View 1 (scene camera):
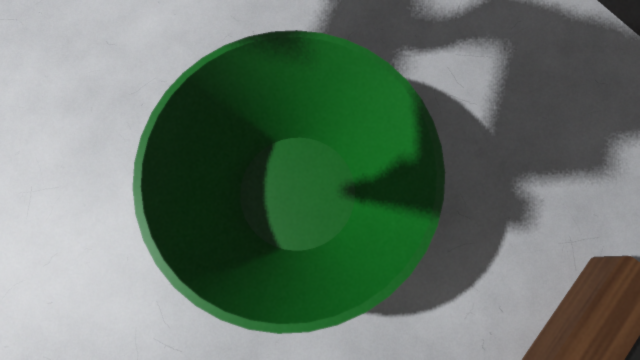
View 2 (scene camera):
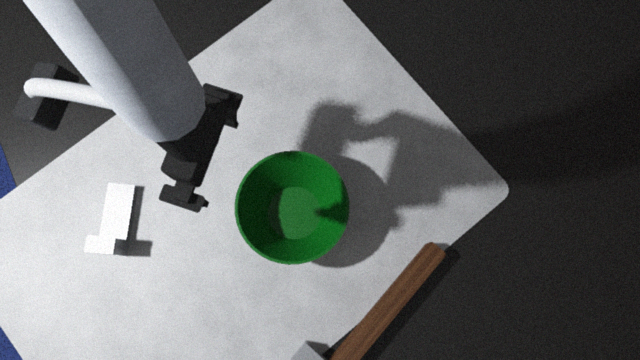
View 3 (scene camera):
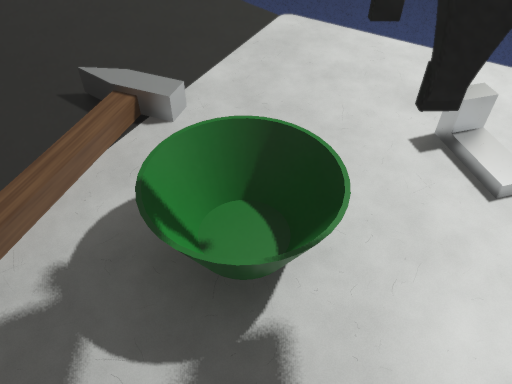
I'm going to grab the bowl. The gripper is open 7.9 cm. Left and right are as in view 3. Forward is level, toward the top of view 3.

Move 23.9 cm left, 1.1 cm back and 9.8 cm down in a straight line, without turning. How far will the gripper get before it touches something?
All the way
